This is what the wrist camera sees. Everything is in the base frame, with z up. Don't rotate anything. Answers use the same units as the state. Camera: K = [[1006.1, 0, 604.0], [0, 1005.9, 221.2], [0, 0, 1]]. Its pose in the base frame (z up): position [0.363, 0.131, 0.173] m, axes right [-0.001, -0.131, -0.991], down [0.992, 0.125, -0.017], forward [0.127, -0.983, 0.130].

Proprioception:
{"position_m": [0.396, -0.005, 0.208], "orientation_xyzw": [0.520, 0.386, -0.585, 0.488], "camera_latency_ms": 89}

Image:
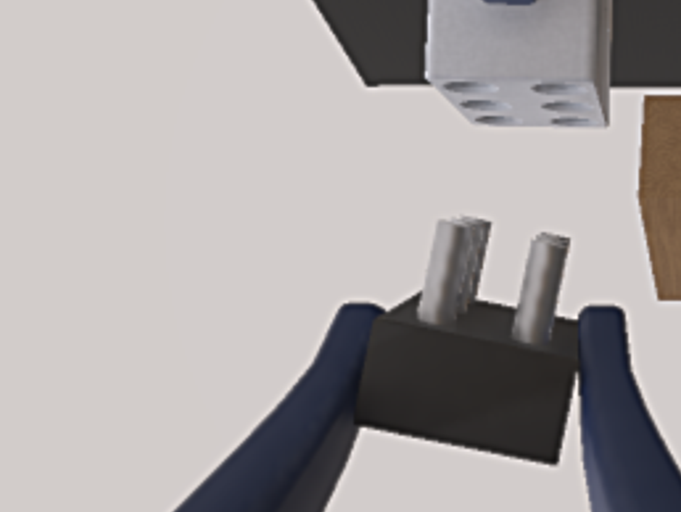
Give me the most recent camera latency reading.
89 ms
